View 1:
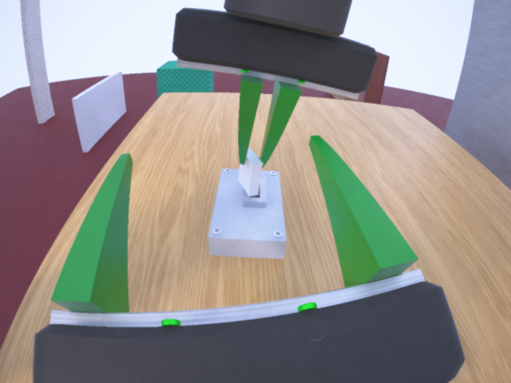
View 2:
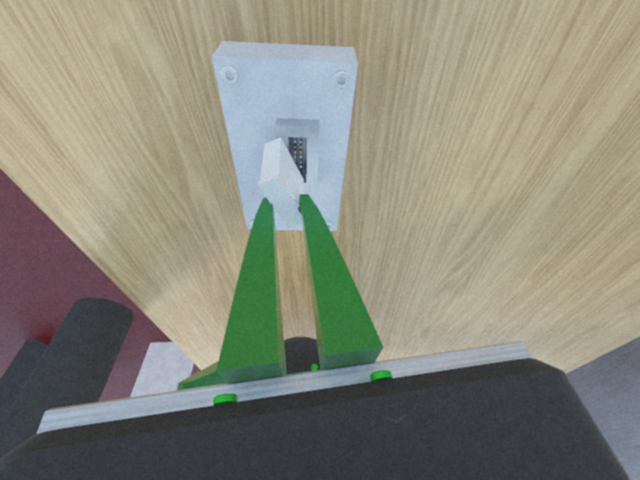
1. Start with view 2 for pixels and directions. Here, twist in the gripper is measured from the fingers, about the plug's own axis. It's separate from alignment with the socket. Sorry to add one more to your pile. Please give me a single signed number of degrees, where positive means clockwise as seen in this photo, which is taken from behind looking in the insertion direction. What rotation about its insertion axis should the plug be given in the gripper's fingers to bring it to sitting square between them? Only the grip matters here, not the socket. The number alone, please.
22
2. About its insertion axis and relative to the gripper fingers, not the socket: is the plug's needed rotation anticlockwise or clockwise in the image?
clockwise
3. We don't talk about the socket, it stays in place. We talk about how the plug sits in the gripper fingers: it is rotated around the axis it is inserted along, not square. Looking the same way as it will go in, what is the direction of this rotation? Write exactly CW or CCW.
CCW
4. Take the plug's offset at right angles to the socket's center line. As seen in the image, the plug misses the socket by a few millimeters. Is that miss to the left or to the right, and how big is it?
To the left, 5.6 mm
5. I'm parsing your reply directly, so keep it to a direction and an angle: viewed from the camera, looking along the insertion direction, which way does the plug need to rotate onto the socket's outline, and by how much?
clockwise 24°
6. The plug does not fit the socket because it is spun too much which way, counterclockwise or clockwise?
counterclockwise
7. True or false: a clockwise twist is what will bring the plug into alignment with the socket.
True
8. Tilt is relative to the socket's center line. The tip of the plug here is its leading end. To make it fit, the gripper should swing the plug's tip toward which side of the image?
Right
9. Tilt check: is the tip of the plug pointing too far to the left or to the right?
left
